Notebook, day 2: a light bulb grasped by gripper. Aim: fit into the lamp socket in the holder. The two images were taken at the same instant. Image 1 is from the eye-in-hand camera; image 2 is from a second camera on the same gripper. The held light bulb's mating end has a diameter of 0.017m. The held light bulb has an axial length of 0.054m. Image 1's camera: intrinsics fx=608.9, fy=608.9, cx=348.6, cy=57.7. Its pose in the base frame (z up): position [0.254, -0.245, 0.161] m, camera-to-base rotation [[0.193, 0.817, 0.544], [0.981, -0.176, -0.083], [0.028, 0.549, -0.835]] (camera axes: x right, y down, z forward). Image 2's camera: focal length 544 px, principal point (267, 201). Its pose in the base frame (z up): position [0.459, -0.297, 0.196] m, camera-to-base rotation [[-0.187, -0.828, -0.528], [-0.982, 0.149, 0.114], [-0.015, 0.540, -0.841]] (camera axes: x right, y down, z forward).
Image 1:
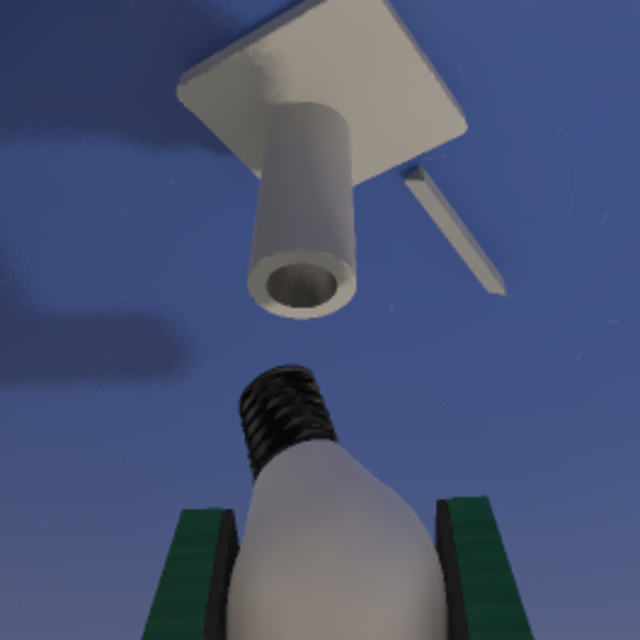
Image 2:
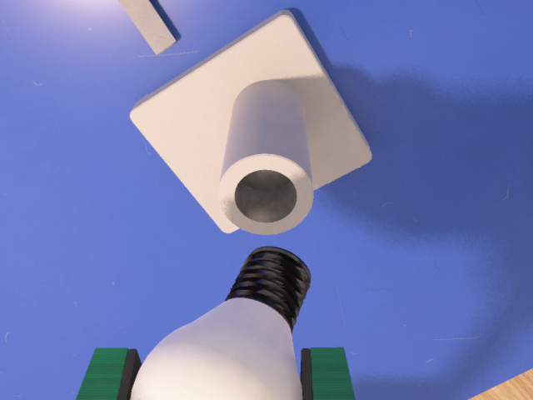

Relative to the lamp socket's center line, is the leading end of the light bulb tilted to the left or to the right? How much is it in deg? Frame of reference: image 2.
right, 18.6°

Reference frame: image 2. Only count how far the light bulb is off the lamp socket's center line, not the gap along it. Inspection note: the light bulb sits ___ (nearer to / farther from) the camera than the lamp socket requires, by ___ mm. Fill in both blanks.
Farther from, 3.3 mm

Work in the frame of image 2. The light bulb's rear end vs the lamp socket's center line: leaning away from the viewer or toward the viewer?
away

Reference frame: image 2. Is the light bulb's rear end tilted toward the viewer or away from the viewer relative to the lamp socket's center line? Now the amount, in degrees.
away, 8.7°
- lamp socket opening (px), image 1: (301, 286)
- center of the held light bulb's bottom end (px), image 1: (277, 393)
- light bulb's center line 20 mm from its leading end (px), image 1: (305, 490)
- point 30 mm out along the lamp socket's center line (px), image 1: (296, 412)
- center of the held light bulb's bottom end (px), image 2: (279, 269)
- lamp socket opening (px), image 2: (265, 197)
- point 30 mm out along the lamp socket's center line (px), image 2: (263, 264)
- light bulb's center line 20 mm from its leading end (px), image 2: (249, 335)
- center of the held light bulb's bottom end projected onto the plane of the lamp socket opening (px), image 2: (279, 207)
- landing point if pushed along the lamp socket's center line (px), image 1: (285, 278)

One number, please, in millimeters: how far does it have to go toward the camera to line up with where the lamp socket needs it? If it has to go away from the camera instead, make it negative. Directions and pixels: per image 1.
-3.0 mm

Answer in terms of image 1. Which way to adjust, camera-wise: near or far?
Far.
